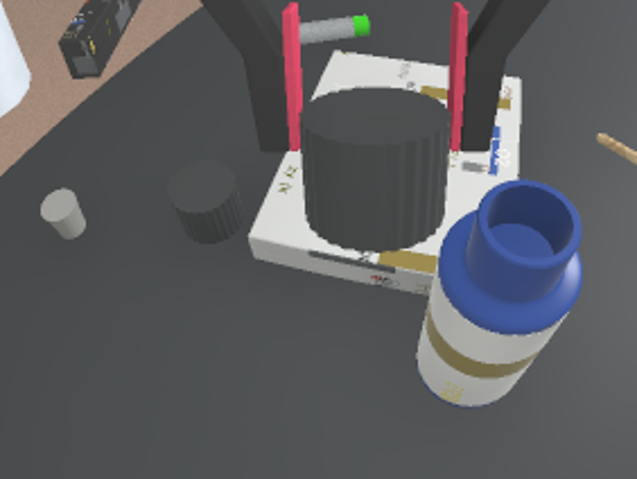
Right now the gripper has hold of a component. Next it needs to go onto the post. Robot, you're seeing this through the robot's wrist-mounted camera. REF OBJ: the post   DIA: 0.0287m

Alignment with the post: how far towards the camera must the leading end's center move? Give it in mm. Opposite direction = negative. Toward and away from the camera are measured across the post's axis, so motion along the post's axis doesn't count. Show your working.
Leading end at [374, 210], post at [530, 220]
Gap along the axis ≈ 7.2 mm
Pushed straight on, it lands at [374, 227]
Its miss has a component of 41.1 px towards the camera
Scale that way ≈ 3.2 px/mm
Offset = 41.1 / 3.2 = 12.8 mm
Answer: -12.8

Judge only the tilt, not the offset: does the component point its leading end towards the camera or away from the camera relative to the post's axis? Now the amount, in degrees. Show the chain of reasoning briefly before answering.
Leading end at [374, 210]
20 mm back along its center line: [374, 134]
If it were straight, that would be at [376, 154]
The difference has a component of 23.0 px away from the camera
At about 3.47 px/mm, that's 23.0 / 3.47 = 6.6 mm
Its upper end leans asin(6.6 / 20) = 19° that way, so its leading end points towards the camera
Answer: 19° towards

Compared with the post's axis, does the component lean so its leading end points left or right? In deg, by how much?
6° right
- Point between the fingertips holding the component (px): [374, 142]
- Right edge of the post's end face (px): [580, 230]
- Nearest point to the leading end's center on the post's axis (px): [537, 203]
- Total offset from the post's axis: 40.5 mm
